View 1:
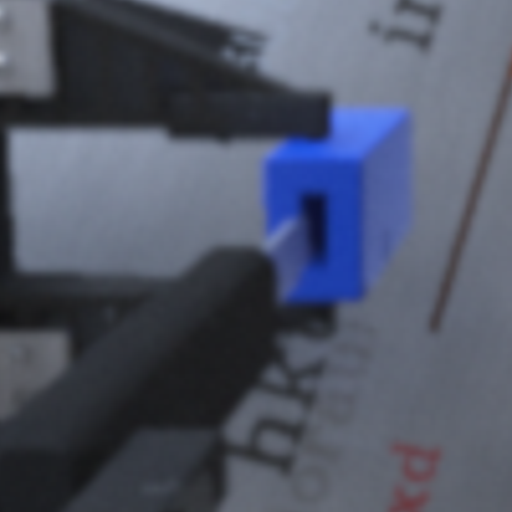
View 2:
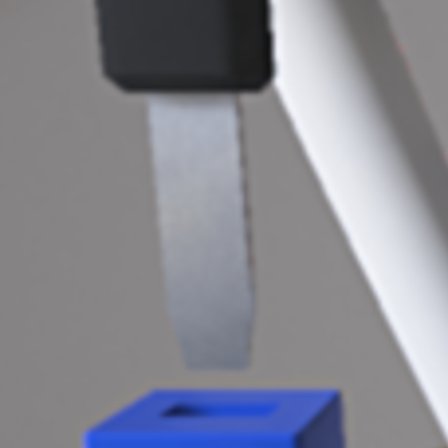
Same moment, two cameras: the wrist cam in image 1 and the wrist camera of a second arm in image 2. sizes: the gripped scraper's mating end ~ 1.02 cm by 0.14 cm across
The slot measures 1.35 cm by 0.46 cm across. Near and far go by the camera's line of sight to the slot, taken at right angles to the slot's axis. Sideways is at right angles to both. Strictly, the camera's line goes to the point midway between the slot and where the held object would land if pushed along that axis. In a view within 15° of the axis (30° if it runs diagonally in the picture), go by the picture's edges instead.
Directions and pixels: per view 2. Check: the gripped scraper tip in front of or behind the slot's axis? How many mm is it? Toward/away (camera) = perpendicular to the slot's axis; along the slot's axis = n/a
0.0 mm
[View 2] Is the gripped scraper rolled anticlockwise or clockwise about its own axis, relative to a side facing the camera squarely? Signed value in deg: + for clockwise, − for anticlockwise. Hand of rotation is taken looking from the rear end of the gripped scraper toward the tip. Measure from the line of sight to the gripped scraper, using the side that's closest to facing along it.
+25
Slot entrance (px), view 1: [314, 230]
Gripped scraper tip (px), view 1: [306, 238]
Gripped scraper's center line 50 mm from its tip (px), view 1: [205, 344]
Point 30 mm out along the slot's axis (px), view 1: [263, 283]
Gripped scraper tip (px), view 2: [217, 369]
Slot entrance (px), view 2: [221, 409]
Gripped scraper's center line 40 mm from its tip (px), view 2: [189, 41]
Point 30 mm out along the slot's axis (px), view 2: [200, 172]
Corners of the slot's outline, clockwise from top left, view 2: [158, 416], [176, 403], [281, 403], [267, 416]
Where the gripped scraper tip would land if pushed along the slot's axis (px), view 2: [221, 409]
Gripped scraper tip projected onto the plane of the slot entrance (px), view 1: [314, 230]
